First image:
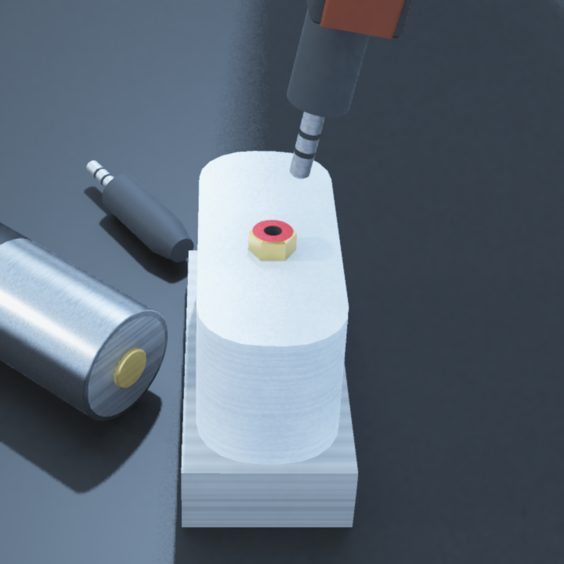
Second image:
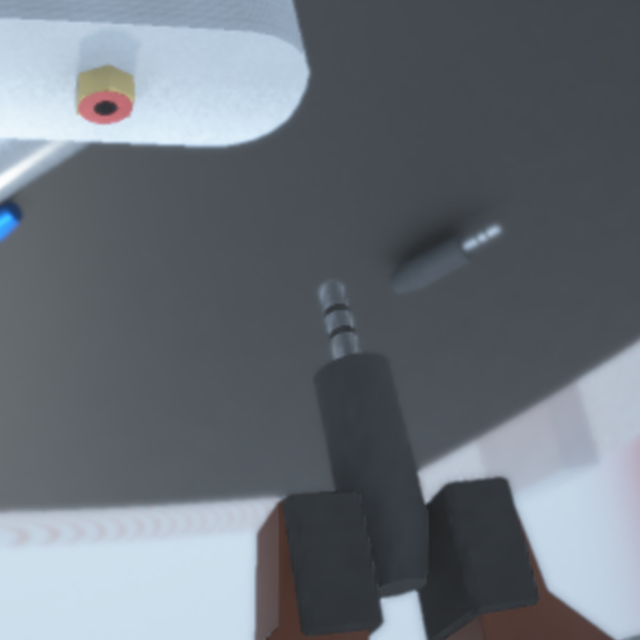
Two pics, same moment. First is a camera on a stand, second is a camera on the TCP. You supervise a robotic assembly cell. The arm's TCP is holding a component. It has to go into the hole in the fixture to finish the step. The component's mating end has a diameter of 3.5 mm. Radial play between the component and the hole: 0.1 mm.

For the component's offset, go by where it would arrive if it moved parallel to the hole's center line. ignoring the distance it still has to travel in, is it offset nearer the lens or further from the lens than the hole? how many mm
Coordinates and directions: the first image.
nearer the lens, 29.0 mm
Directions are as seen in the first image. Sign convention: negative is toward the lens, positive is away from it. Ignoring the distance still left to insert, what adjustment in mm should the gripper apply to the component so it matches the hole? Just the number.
29.0
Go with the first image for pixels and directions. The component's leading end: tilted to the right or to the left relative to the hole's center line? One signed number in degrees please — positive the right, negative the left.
-10
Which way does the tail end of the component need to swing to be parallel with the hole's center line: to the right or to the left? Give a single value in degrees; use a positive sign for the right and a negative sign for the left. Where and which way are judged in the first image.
-10
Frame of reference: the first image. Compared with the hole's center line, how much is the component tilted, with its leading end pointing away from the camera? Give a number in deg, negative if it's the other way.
0
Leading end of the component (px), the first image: [298, 175]
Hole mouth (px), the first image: [272, 230]
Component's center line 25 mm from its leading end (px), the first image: [334, 39]
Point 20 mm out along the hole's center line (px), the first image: [276, 141]
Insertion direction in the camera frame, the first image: [-0.04, 0.82, 0.57]
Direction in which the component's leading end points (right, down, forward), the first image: [-0.21, 0.80, 0.56]
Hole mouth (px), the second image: [105, 108]
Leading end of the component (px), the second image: [330, 285]
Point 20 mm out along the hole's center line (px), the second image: [112, 226]
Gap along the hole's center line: 29.8 mm
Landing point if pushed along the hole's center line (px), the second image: [297, 107]
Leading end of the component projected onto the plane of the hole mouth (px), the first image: [291, 319]
